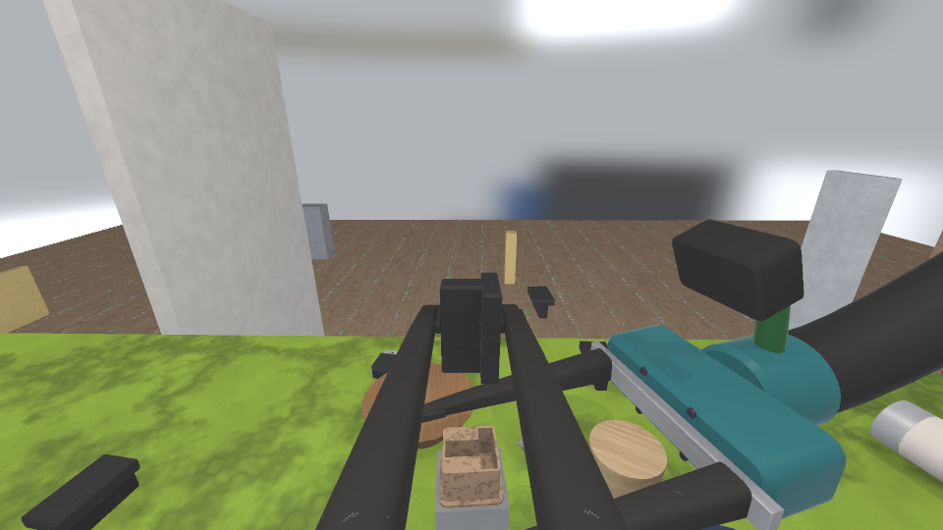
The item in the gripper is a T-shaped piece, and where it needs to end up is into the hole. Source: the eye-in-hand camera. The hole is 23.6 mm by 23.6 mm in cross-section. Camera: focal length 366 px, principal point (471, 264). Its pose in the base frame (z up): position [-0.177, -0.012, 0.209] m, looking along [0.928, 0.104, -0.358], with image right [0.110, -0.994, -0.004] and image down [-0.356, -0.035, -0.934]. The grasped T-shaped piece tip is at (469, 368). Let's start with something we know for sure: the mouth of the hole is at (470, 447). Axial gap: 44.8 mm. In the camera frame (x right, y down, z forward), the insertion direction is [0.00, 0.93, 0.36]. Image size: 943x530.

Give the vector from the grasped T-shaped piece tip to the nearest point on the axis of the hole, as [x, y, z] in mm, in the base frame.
[-1.0, -0.2, 0.0]

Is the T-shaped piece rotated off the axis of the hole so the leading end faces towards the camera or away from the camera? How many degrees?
0 deg
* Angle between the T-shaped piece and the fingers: 89 deg
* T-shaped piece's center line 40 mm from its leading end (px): (470, 283)

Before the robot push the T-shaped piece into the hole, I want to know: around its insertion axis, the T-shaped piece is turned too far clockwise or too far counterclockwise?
Too far clockwise
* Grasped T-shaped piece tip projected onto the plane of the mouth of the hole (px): (470, 446)

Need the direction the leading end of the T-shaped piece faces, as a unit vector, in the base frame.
[0.00, 0.01, -1.00]

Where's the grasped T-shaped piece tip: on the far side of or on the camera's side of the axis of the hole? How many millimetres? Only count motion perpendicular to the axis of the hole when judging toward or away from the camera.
Far side, 1.0 mm
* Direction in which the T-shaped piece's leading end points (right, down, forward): [-0.01, 0.93, 0.36]
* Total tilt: 1 deg
